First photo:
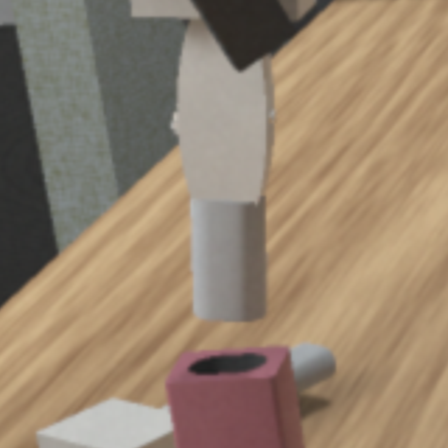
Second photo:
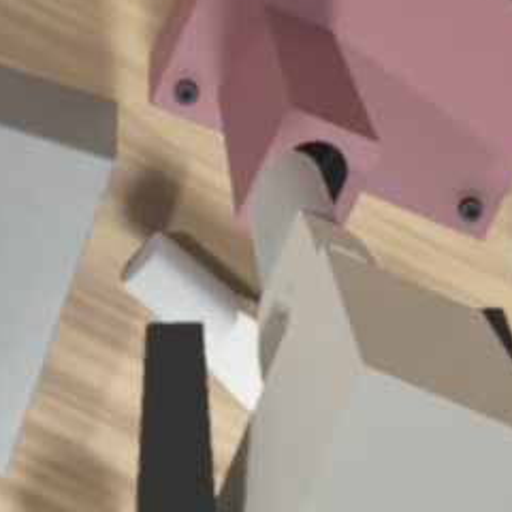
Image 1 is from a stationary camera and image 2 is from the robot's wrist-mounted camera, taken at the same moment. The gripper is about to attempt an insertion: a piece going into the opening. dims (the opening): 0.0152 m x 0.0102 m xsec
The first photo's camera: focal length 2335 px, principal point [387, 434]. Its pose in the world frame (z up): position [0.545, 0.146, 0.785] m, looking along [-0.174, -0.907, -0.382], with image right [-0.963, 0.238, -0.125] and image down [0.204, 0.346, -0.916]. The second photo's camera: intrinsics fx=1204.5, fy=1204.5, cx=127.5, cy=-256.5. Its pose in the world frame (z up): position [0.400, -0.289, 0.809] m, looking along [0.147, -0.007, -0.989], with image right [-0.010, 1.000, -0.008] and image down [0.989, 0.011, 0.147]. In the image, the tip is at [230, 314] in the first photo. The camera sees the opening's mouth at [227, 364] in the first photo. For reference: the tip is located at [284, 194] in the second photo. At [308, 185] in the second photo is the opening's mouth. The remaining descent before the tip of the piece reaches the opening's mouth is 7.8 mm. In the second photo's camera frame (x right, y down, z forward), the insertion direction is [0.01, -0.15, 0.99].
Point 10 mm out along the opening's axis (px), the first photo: [219, 313]
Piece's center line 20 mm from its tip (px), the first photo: [228, 210]
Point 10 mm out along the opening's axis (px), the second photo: [318, 219]
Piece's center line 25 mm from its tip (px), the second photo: [305, 270]
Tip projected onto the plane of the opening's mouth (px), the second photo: [278, 168]
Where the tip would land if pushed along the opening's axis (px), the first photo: [236, 353]
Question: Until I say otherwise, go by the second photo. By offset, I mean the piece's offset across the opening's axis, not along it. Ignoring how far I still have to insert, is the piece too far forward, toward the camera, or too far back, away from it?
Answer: It's too far forward.
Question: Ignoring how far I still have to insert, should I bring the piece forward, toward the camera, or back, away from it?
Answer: I should bring it back.
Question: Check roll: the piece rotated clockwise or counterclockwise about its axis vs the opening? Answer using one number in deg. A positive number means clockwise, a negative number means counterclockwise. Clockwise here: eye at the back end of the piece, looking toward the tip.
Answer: -1
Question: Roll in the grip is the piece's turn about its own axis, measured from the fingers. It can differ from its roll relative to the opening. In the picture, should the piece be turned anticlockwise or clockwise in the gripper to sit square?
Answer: anticlockwise
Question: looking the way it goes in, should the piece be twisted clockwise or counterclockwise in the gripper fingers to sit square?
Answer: counterclockwise
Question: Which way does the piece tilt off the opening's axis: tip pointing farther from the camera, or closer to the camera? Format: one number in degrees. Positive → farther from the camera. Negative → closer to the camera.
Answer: 8
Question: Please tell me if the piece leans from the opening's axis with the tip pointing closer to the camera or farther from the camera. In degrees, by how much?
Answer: 8 degrees farther
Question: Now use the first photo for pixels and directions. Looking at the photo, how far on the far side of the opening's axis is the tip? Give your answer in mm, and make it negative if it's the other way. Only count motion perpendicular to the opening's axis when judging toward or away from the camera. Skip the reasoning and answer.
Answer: 5.1
